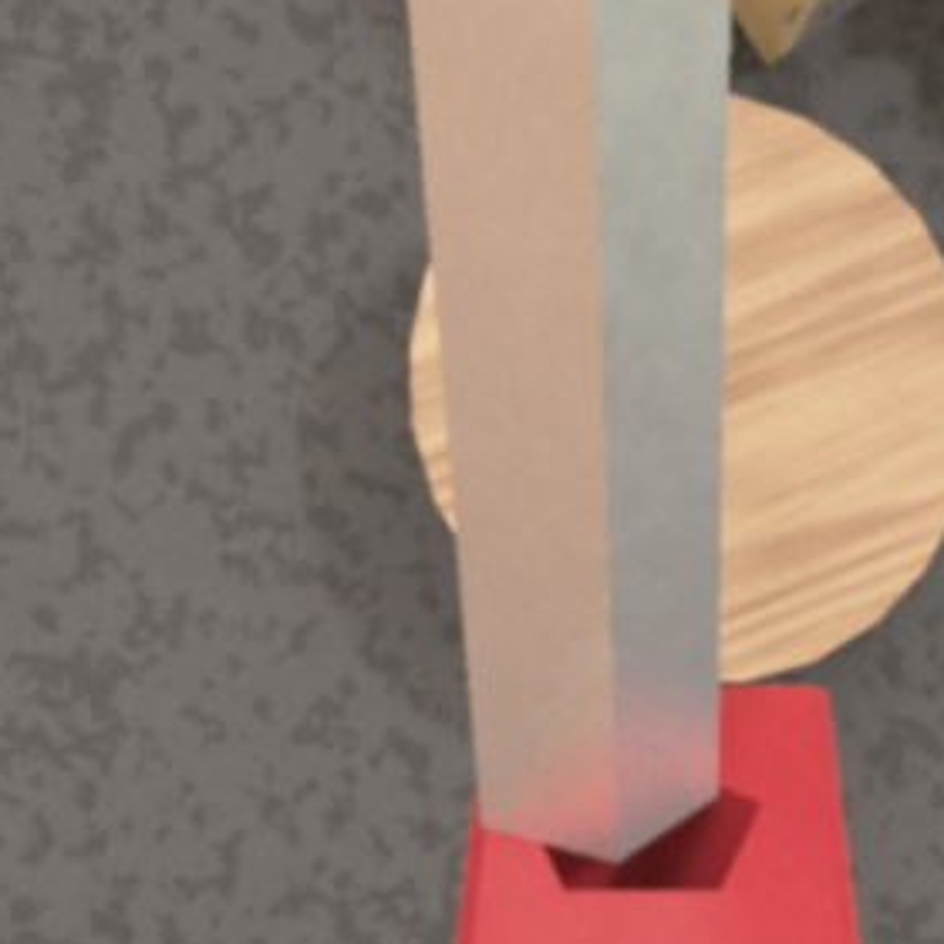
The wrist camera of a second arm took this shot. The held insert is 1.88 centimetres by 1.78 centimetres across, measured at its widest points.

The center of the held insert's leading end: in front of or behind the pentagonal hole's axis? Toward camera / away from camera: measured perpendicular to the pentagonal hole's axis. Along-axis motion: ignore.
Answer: behind

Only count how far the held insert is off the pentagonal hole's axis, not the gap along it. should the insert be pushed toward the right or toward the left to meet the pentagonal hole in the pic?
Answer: toward the right

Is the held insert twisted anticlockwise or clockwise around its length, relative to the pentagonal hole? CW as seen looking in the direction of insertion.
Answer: clockwise

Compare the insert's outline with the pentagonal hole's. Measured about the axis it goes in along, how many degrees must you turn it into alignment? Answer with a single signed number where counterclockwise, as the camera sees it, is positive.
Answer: +24 degrees

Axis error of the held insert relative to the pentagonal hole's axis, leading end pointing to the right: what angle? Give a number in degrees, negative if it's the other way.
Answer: +1

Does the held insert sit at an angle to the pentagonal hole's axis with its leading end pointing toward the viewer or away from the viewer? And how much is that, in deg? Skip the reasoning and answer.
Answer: 0 deg

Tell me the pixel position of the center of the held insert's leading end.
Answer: (593, 788)

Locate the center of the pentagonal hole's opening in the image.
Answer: (642, 826)

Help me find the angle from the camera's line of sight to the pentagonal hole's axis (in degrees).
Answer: 54 deg

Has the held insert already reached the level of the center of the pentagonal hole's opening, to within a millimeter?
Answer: yes

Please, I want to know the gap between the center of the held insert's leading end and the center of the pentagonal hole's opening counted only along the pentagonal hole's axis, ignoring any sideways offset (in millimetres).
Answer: 0.2 mm

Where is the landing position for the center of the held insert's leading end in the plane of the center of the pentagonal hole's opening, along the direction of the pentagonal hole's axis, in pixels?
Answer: (593, 790)

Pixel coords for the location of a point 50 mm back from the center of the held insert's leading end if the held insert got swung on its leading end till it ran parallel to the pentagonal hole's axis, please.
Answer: (575, 119)
